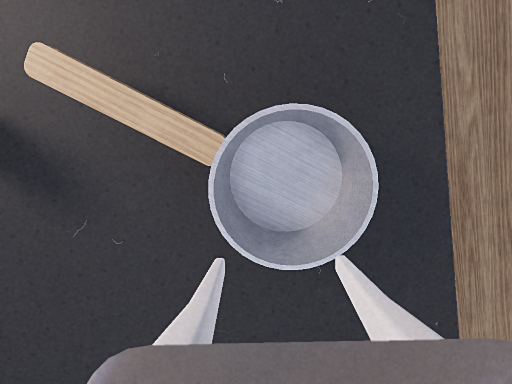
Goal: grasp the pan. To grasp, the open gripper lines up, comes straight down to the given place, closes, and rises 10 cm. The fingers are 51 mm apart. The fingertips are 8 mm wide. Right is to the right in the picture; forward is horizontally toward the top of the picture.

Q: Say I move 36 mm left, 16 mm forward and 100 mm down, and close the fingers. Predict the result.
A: It's held firmly, and lifts cleanly.

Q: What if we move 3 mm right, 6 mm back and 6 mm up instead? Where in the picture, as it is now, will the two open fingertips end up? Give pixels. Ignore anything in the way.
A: [231, 283] and [345, 281]

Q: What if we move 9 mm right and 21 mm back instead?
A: [244, 306] and [351, 304]
